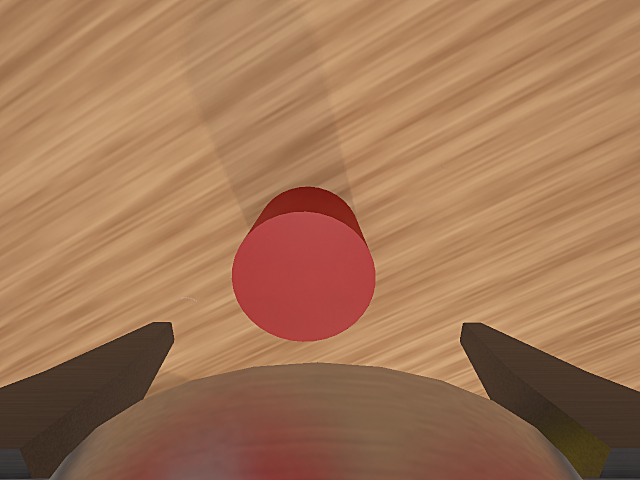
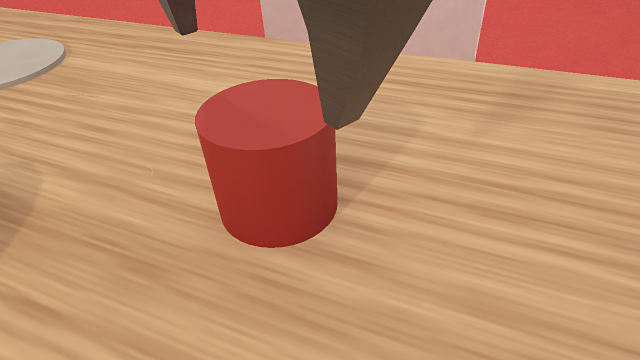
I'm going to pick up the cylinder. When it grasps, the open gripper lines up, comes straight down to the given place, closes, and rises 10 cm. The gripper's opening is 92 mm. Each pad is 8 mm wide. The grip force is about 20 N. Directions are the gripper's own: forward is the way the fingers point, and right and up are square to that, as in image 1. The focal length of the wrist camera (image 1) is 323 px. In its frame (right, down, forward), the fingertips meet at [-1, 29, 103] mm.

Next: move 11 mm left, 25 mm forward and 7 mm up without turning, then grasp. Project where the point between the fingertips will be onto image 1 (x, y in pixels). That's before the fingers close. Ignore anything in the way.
[290, 277]

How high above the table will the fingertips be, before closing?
45 mm

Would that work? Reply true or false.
true
